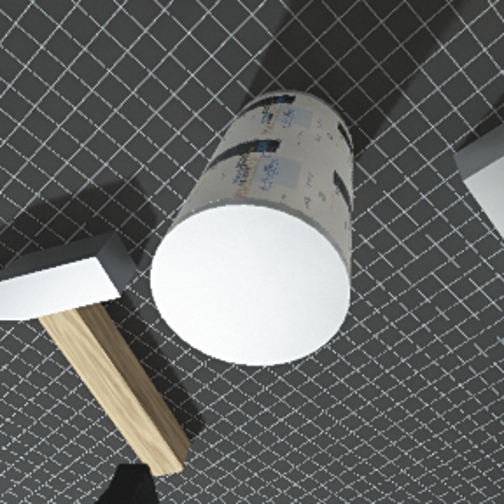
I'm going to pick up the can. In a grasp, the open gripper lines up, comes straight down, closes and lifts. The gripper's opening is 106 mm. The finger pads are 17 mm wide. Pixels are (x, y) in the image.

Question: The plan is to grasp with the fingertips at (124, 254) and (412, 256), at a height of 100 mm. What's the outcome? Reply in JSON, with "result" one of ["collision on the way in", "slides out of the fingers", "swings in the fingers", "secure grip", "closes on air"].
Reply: {"result": "secure grip"}
